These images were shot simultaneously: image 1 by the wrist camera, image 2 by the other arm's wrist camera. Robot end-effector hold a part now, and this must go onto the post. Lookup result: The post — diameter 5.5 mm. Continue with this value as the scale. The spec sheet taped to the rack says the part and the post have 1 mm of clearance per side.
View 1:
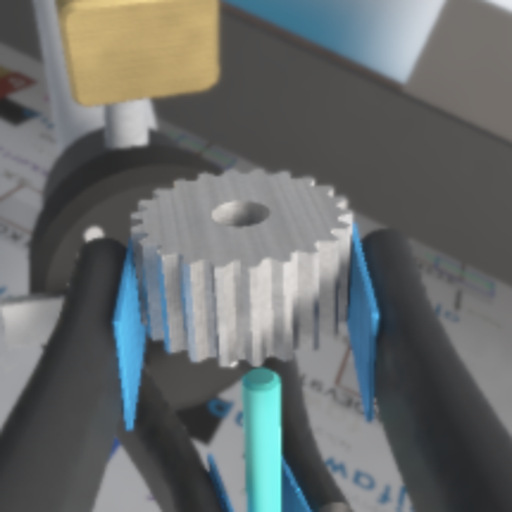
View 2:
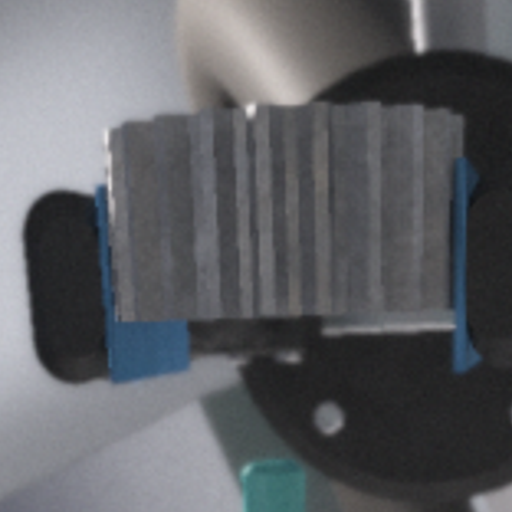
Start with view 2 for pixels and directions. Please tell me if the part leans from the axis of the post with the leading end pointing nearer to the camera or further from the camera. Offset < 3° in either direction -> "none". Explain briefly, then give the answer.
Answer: If it were straight, the part would be seen about 90° from end-on
It's seen about 90° from end-on
Its tail end leans 90 - 90 = 0°
Answer: none
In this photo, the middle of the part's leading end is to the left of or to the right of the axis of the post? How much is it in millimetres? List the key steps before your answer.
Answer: Leading end at (288, 315), post at (272, 462)
Gap along the axis ≈ 11.9 mm
Pushed straight on, it lands at (293, 461)
Its miss has a component of 21.3 px to the right
Scale that way ≈ 11.55 px/mm
Offset = 21.3 / 11.55 = 1.8 mm
Answer: Right, 1.8 mm
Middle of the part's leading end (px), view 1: (244, 305)
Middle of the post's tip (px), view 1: (260, 376)
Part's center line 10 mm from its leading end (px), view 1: (242, 241)
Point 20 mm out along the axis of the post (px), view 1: (257, 253)
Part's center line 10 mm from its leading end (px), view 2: (284, 184)
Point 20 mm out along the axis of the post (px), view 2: (261, 211)
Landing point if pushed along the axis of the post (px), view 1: (247, 376)
